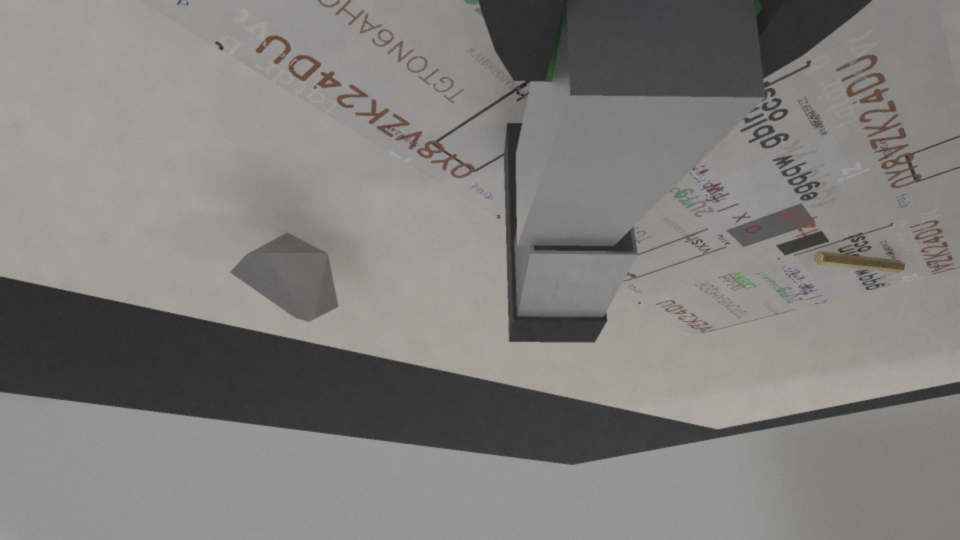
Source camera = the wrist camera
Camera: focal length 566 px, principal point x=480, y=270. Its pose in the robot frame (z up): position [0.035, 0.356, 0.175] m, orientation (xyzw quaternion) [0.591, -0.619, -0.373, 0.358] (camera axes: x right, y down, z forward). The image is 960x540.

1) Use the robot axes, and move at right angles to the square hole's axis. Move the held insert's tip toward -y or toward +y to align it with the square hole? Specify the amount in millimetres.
-y, 6.4 mm
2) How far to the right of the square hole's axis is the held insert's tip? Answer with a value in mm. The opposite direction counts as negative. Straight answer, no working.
-6.3
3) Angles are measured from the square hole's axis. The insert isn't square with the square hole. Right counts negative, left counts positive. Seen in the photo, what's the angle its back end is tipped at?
-5°
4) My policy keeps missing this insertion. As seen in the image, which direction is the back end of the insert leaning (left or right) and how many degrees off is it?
Right, 5 degrees
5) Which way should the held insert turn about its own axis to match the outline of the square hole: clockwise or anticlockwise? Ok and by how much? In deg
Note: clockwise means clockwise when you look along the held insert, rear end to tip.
0 deg
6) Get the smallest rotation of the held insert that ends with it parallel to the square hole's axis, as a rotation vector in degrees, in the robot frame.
[1, 16, 0]
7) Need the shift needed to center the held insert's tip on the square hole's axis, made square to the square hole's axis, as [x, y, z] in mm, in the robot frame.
[-0.4, -6.4, 0.8]
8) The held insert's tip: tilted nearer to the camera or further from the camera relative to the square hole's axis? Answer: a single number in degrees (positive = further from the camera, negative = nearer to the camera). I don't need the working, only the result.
15
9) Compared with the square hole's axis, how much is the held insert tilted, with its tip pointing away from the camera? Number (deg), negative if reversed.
15
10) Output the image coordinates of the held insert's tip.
x=563, y=199
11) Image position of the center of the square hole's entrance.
x=579, y=209
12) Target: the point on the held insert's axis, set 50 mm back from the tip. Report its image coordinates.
x=595, y=138
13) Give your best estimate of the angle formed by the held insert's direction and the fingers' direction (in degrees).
16 deg
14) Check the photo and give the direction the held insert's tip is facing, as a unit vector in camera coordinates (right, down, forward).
[-0.02, 0.21, 0.98]
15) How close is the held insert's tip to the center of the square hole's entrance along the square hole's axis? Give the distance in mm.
4.7 mm
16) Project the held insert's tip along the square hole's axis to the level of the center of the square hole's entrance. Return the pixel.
x=561, y=207
